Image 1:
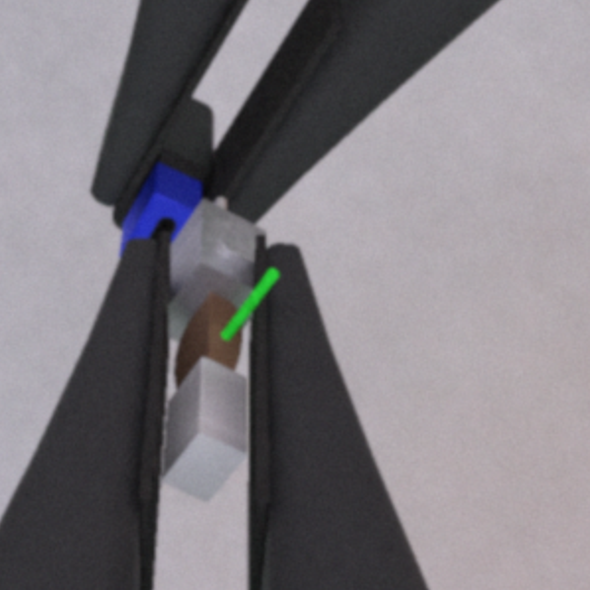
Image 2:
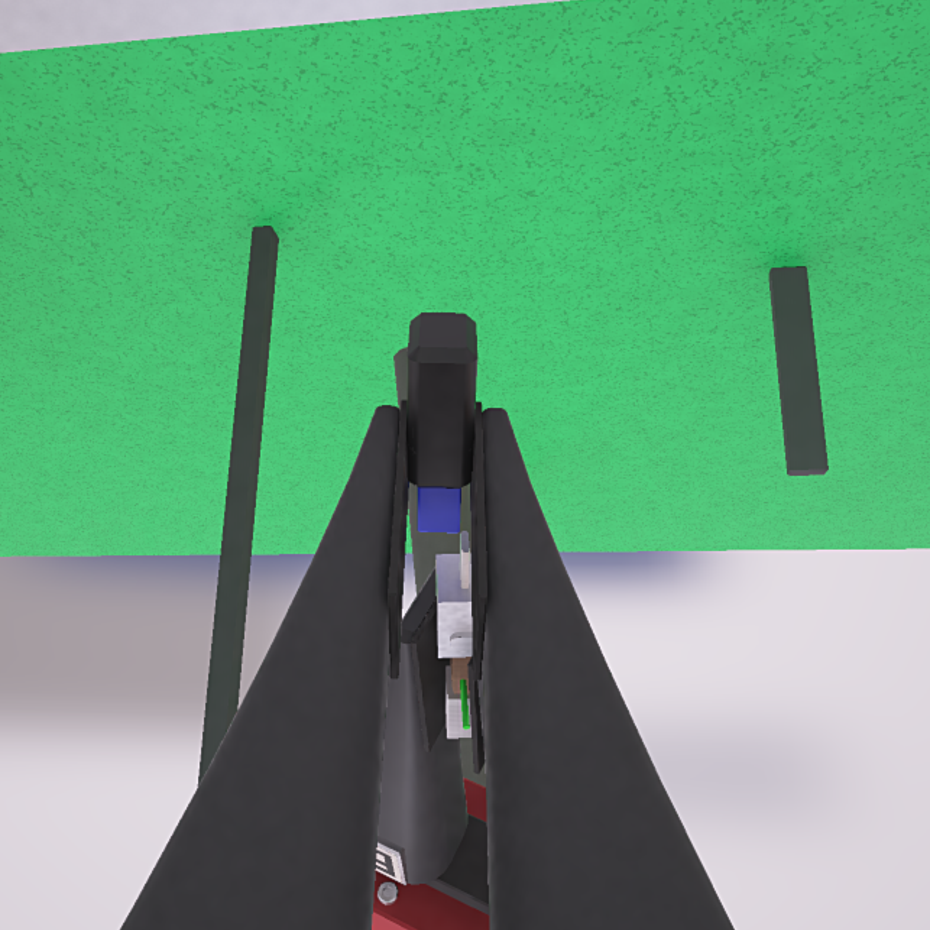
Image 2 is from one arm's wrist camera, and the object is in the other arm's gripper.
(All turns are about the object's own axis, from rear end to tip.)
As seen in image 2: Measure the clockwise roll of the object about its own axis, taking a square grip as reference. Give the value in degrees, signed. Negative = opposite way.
-29.0
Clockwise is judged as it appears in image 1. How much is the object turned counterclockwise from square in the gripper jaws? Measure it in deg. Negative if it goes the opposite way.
-29.0
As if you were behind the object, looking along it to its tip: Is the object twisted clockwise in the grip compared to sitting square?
yes
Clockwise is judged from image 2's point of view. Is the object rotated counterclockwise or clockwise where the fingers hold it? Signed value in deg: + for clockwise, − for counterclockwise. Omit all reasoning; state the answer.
-29.0
